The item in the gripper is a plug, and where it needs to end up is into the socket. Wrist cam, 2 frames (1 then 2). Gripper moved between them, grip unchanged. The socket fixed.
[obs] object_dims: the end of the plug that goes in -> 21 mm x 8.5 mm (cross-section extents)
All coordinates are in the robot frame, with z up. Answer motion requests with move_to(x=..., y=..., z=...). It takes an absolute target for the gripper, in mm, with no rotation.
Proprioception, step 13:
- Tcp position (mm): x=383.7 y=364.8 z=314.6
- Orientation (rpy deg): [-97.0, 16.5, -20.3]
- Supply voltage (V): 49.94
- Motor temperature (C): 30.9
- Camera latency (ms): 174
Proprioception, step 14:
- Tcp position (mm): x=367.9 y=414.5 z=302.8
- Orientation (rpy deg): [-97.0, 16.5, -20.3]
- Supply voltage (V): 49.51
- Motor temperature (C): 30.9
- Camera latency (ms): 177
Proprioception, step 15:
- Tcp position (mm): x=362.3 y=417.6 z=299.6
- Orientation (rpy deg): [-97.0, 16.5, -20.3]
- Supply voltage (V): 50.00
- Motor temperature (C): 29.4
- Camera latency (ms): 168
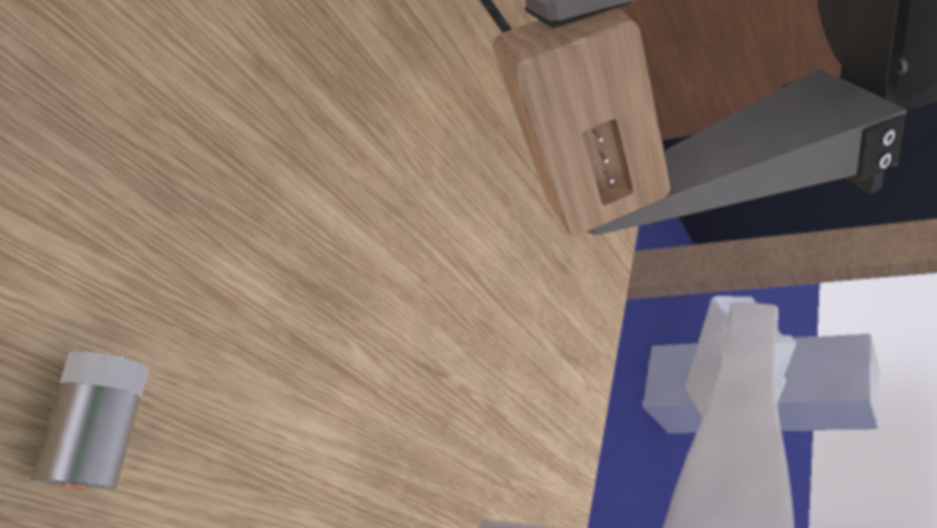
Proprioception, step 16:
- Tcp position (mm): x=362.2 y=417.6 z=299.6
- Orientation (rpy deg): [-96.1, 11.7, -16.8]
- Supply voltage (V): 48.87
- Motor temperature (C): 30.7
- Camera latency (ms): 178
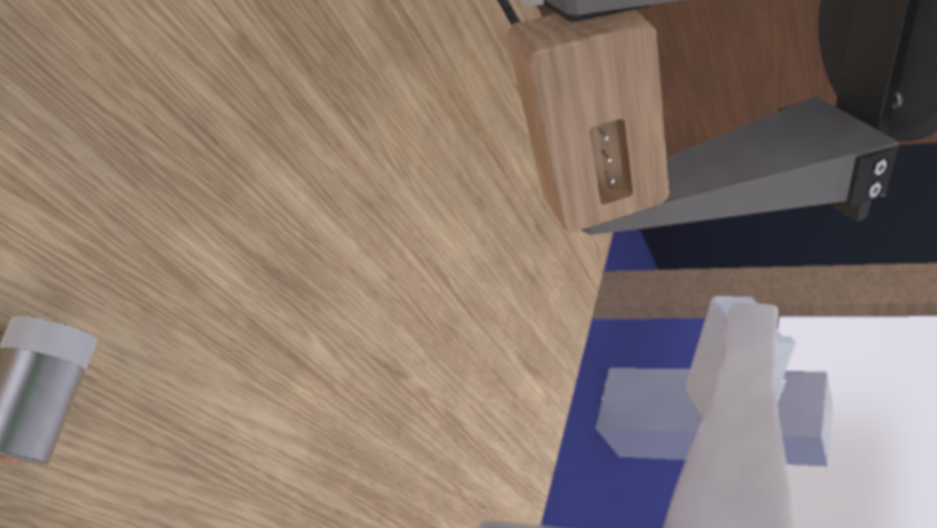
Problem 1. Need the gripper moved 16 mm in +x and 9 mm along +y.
move_to(x=378.2, y=426.6, z=299.6)
